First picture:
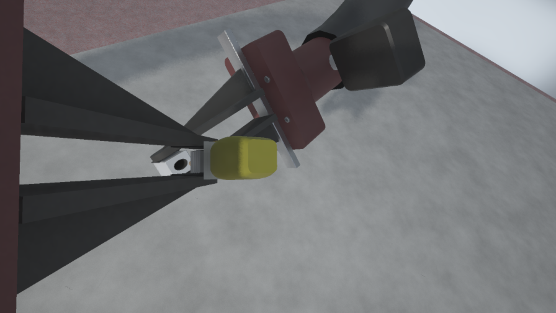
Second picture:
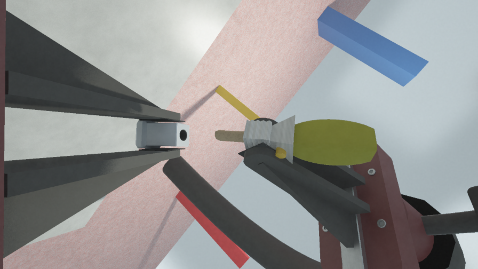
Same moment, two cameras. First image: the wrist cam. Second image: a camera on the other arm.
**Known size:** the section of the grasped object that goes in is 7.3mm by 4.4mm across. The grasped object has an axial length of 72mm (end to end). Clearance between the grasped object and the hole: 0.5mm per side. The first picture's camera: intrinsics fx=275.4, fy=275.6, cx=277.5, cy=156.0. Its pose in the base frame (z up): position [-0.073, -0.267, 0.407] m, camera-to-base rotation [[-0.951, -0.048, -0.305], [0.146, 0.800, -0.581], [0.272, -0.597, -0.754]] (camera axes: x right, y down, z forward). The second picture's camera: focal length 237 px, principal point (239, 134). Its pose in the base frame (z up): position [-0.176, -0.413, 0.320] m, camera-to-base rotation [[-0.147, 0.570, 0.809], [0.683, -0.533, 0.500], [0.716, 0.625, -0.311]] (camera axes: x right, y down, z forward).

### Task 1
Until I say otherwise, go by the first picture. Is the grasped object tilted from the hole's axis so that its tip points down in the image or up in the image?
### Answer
down
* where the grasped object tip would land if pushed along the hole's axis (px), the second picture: (182, 135)
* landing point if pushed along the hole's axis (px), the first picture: (183, 163)
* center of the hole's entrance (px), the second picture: (183, 135)
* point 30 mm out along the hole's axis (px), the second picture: (237, 135)
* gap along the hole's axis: 19.2 mm
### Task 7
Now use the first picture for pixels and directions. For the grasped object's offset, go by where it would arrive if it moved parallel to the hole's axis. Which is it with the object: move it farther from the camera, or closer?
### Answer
Move it closer to the camera, 1.4 mm.
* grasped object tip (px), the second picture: (216, 135)
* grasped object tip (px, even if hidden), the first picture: (194, 163)
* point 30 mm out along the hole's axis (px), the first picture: (199, 165)
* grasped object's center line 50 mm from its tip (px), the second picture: (318, 141)
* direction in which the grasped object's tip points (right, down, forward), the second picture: [-0.97, -0.06, 0.24]
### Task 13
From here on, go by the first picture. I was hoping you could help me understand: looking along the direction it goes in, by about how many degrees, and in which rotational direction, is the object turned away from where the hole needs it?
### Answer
32° clockwise
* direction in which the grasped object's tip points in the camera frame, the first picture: [-0.58, 0.06, 0.81]
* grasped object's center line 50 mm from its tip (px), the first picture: (234, 159)
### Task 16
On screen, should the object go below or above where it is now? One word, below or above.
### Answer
below
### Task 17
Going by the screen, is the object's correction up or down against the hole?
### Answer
The correction is down on the screen.
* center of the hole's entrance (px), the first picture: (180, 164)
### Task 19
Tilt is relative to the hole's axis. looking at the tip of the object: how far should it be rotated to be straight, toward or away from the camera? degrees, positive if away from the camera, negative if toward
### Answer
-2°
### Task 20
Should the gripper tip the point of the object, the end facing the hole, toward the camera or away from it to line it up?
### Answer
Toward the camera
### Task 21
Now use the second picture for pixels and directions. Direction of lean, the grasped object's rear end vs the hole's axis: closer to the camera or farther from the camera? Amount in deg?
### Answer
0°
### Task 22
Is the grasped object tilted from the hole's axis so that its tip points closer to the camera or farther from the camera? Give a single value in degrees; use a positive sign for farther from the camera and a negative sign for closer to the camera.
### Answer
0
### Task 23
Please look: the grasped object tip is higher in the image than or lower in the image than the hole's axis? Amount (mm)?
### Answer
higher, 0.1 mm
